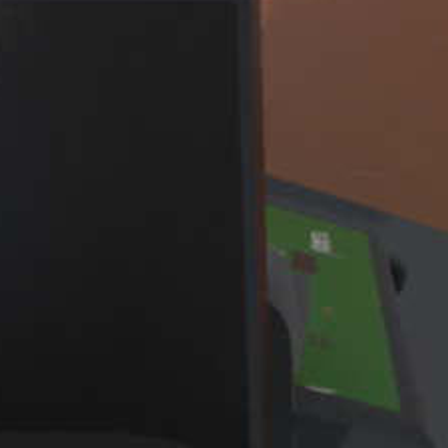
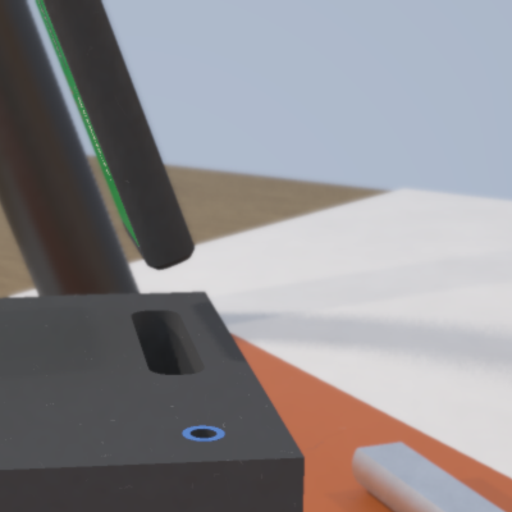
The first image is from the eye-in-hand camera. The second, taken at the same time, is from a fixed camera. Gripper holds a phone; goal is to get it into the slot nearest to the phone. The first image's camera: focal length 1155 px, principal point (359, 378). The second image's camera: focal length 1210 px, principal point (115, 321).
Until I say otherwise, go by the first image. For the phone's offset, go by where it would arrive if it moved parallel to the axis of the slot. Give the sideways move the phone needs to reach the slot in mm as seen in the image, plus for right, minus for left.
+8.4 mm
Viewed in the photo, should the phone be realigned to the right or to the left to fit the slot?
Right
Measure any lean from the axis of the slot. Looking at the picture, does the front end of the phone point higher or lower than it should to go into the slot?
higher
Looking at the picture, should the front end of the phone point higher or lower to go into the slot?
lower
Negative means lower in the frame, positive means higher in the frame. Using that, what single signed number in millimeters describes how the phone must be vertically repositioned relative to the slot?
-2.4 mm
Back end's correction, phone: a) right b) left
a
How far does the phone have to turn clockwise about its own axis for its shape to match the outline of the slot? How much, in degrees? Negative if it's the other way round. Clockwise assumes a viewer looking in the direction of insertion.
2
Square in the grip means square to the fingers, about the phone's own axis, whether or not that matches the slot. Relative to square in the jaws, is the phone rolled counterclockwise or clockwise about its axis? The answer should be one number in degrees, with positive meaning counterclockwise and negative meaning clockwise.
-16
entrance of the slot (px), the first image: (308, 252)
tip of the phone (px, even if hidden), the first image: (278, 228)
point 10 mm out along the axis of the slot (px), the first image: (313, 246)
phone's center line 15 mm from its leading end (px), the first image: (275, 242)
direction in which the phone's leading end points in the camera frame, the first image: [-0.03, -0.31, 0.95]
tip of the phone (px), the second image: (160, 244)
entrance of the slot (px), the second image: (165, 339)
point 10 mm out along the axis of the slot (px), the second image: (165, 293)
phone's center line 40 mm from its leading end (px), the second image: (90, 64)
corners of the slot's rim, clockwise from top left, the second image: (129, 311), (177, 309), (208, 373), (150, 375)
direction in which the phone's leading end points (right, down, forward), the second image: [0.36, 0.89, 0.28]
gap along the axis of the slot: 18.4 mm
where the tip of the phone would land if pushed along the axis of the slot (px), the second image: (160, 328)
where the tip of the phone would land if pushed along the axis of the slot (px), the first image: (272, 240)
